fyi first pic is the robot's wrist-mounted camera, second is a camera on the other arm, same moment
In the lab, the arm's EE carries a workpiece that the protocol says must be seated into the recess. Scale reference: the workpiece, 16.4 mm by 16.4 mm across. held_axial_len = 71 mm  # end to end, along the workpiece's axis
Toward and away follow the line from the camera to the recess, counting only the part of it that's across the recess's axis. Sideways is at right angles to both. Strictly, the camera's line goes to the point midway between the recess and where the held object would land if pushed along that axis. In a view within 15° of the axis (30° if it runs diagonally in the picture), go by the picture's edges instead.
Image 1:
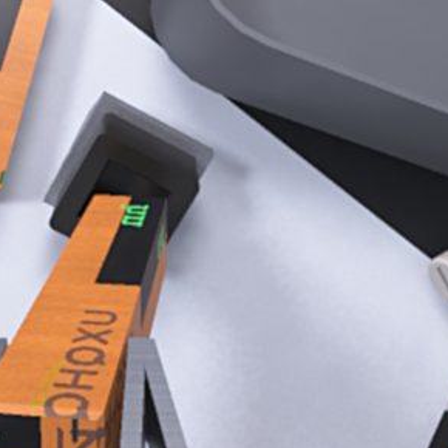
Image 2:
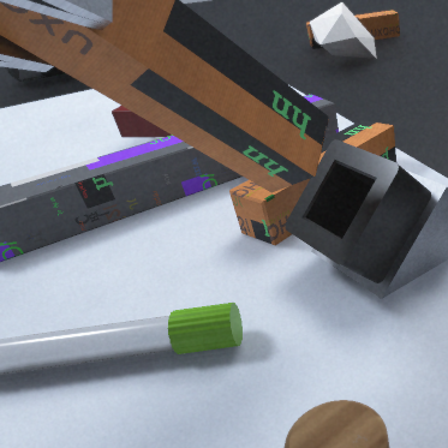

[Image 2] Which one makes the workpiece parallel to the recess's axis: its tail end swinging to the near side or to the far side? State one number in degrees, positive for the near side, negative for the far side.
7.4
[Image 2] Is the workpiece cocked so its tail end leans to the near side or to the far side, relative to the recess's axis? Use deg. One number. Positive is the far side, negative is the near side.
7.4
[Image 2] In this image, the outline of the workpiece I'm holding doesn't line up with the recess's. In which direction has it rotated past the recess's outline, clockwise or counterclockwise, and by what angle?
Counterclockwise, 29.4°.
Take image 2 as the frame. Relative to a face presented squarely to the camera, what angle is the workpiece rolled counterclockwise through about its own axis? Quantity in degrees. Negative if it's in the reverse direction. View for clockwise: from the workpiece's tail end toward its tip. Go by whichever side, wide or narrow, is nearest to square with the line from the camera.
34.7
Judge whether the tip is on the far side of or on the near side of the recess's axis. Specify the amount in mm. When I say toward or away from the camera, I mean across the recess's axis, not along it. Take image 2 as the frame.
0.9 mm to the near side
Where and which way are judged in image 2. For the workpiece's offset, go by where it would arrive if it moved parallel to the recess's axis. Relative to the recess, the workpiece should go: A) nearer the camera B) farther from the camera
B
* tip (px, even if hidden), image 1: (131, 229)
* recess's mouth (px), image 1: (123, 205)
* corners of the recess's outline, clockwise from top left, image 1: (110, 161), (170, 193), (137, 249), (77, 218)
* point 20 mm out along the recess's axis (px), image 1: (118, 246)
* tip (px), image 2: (301, 157)
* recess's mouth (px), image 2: (337, 198)
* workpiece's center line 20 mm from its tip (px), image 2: (231, 109)
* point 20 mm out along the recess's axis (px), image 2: (283, 163)
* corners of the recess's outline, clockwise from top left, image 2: (334, 161), (374, 179), (340, 238), (304, 216)
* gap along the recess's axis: 17.2 mm
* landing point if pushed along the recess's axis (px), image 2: (347, 188)
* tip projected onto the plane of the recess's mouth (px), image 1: (135, 196)
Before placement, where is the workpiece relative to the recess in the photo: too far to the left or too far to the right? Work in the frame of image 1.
It's too far to the right.
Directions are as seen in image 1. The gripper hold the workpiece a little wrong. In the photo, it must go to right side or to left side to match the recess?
Left side
